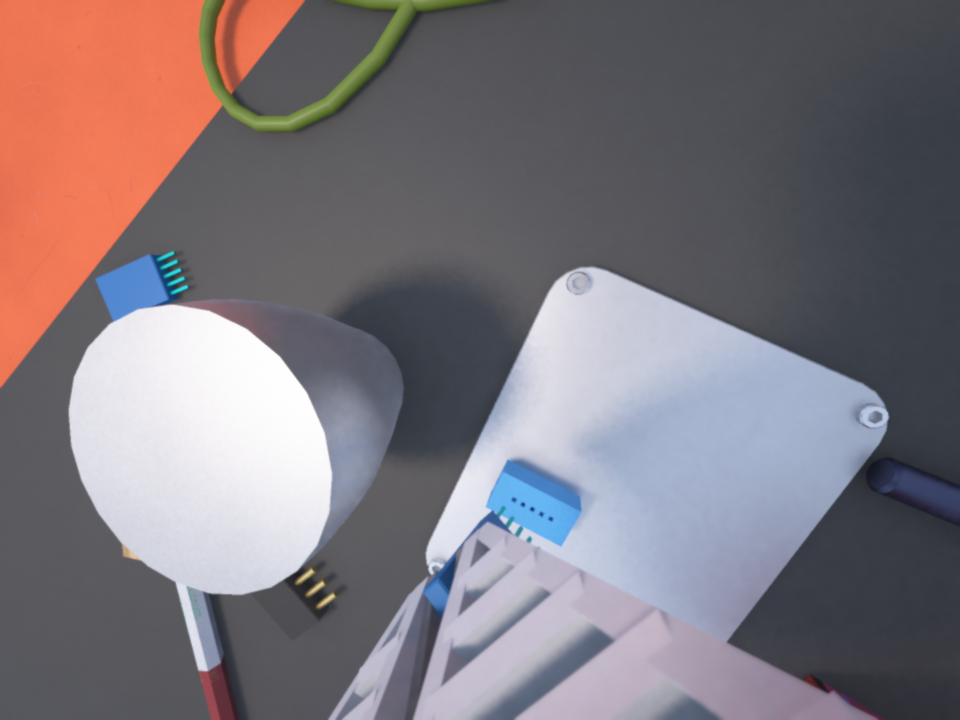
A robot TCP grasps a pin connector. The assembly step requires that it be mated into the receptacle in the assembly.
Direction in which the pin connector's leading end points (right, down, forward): [0.35, -0.07, 0.93]
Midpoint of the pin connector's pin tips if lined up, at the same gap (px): (525, 563)

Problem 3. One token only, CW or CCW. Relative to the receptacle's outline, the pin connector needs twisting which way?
CCW

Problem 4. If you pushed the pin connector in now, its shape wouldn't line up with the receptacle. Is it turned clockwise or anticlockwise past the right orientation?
It's turned clockwise past it.
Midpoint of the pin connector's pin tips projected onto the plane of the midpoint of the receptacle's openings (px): (529, 480)

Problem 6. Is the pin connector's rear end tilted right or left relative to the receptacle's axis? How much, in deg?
Left, 10.2°

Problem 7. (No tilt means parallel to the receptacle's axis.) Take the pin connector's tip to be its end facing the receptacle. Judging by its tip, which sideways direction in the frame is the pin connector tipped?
Right
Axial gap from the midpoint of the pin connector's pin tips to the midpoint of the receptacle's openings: 2.04 cm

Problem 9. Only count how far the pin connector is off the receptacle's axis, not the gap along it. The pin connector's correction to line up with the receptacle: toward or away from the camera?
Away

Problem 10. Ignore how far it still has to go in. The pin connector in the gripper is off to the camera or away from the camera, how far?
To the camera, 7.6 mm.
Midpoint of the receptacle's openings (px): (532, 509)

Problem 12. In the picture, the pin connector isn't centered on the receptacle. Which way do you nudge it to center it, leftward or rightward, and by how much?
Rightward, 1.9 mm

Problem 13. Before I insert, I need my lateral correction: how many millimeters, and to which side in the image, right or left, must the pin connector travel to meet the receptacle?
1.9 mm, right

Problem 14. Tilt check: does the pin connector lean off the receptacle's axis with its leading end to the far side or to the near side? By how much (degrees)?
Far side, 5.0°
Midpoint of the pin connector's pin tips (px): (521, 528)
